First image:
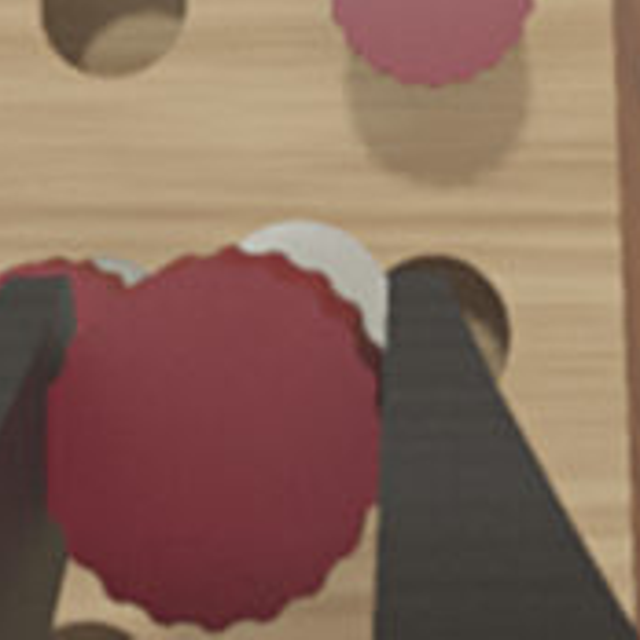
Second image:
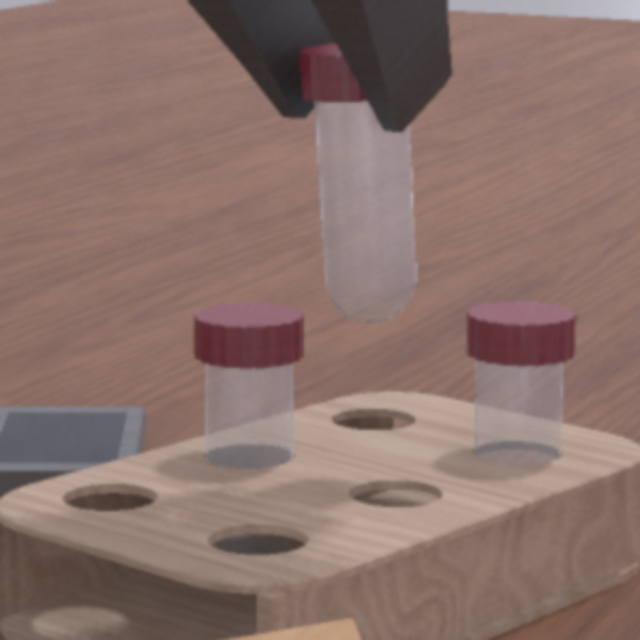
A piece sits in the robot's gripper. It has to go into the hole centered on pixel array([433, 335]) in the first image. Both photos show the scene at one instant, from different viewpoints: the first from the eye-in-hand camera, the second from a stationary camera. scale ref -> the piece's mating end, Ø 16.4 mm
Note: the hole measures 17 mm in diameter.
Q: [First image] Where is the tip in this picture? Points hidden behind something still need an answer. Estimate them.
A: (309, 305)
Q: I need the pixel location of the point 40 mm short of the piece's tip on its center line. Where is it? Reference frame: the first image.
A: (236, 409)
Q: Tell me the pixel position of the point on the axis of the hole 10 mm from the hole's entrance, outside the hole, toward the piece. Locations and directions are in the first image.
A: (434, 349)
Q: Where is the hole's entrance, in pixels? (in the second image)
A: (395, 493)
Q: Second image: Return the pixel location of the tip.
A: (373, 321)
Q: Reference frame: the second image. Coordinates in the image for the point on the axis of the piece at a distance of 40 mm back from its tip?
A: (361, 98)
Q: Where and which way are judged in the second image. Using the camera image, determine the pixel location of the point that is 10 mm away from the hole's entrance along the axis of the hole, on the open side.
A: (396, 439)
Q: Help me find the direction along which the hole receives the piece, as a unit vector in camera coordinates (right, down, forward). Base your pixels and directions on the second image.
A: [-0.01, 0.95, 0.32]
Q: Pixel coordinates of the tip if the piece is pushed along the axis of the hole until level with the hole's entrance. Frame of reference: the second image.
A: (371, 474)
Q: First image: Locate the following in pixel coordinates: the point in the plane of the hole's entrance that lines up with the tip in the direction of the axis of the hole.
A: (329, 273)
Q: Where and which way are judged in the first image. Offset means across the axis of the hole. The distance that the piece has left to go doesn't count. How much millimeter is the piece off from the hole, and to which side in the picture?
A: 11.3 mm to the left
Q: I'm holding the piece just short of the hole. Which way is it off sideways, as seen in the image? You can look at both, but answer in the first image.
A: Left.
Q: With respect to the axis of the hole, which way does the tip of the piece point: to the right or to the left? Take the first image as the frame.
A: right
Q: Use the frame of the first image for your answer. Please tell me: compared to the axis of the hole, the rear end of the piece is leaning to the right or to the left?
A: left
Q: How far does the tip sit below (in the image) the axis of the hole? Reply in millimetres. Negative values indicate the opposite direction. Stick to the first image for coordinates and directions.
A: -6.4
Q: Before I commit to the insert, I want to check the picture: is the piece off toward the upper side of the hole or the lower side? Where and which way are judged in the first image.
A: It's off toward the upper side in the picture.
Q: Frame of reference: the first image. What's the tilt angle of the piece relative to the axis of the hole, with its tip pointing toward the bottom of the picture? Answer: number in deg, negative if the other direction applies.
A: -3
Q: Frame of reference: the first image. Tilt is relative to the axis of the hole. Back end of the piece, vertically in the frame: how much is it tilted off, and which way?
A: 3°, down
